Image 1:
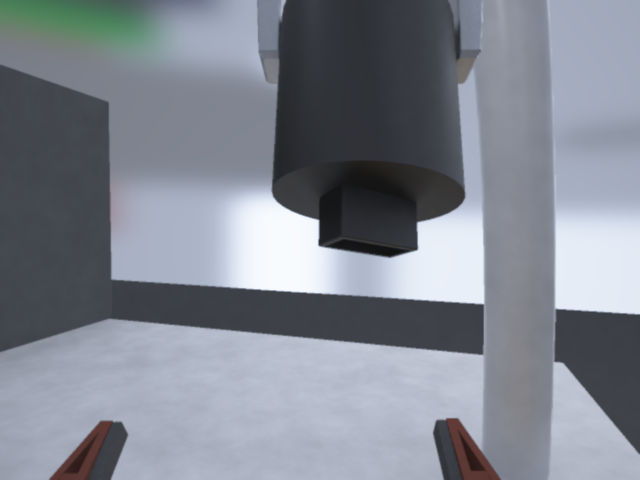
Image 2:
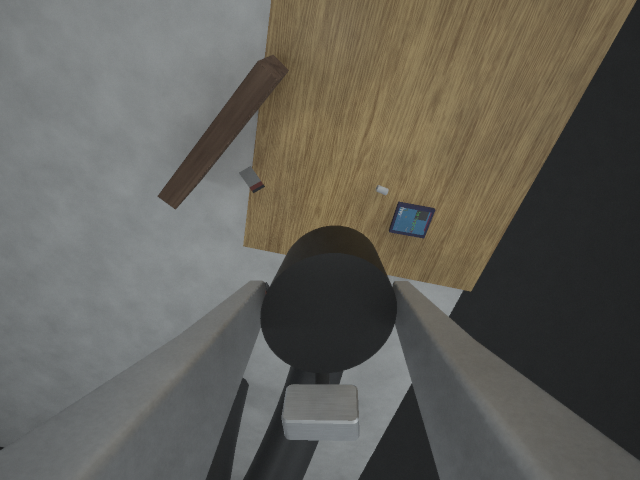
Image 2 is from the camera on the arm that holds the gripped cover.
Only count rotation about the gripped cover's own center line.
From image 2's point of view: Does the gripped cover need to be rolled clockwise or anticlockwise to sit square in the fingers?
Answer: clockwise
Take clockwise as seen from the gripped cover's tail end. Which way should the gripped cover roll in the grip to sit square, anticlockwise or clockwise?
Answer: clockwise
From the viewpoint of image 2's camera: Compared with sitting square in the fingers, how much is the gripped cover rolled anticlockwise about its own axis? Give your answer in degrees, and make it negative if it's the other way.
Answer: +31
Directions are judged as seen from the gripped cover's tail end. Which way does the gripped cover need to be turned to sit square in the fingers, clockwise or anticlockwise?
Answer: clockwise
